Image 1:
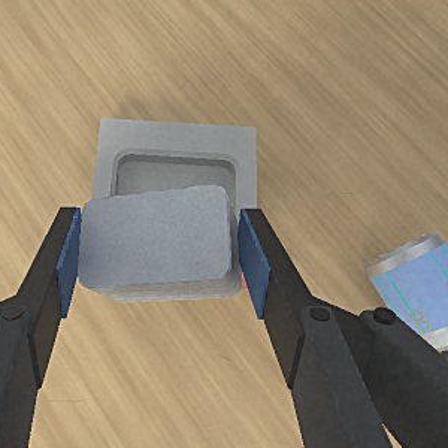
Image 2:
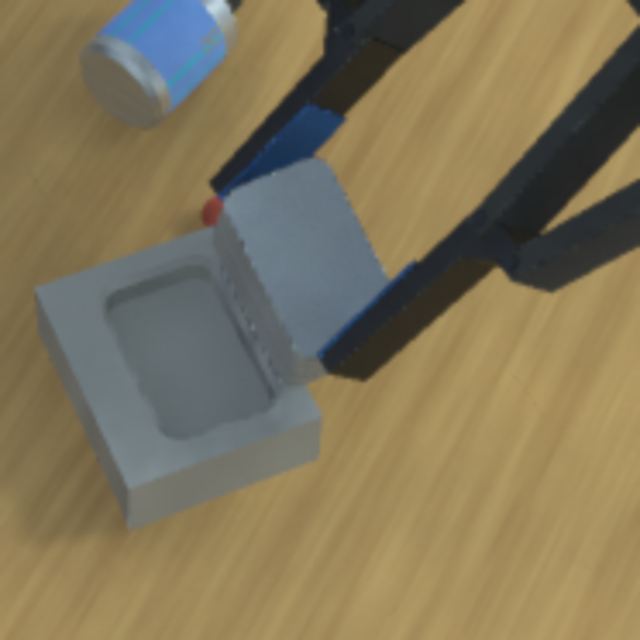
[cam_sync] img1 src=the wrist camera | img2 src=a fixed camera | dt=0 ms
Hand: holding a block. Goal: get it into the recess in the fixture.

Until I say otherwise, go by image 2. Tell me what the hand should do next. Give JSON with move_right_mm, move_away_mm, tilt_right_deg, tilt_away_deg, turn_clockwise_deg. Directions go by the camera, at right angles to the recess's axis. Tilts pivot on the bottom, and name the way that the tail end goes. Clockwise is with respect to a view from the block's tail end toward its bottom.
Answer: {"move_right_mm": -30.3, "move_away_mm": -14.6, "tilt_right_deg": -7, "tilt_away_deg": 17, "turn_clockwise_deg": 3}
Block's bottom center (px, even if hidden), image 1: (173, 259)
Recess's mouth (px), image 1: (175, 189)
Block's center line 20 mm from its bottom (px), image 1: (159, 245)
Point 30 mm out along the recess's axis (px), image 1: (180, 158)
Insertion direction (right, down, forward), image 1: [-0.01, 0.30, 0.95]
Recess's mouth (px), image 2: (188, 345)
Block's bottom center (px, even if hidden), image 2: (296, 289)
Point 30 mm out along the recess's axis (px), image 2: (188, 286)
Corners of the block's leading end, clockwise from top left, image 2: (208, 232), (305, 190), (384, 347), (286, 391)
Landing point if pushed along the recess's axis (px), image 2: (295, 305)
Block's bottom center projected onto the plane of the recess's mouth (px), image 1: (172, 263)
